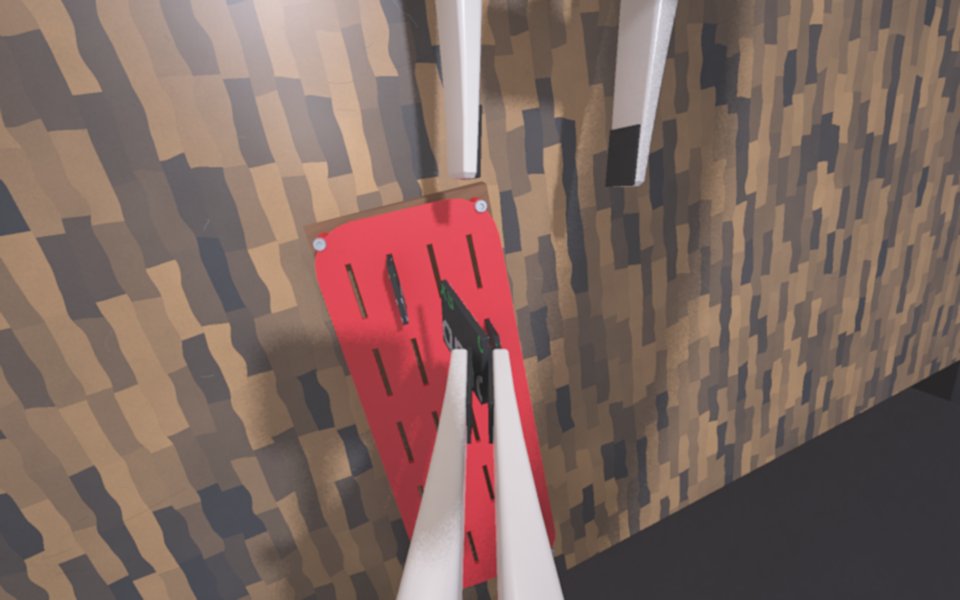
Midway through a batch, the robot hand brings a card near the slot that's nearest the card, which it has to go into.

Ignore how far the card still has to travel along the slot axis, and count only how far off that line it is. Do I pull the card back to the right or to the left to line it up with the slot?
right
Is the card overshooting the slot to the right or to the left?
left
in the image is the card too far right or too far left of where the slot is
too far left
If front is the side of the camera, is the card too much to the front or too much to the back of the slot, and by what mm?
Too much to the back, 1.0 mm.
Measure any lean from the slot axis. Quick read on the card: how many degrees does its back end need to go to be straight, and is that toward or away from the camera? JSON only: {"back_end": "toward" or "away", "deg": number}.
{"back_end": "toward", "deg": 17}
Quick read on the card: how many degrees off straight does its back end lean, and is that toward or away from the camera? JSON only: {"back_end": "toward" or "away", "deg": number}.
{"back_end": "away", "deg": 17}
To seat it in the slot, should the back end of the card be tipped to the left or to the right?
left
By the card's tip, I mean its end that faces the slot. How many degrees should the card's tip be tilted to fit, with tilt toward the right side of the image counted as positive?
8°
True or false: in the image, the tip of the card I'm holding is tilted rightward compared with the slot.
False
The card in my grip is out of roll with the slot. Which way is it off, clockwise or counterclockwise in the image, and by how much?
Clockwise, by 7°.
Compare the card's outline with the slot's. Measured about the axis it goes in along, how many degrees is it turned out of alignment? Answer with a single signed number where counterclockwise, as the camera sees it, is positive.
-7 degrees
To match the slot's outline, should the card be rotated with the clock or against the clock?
against
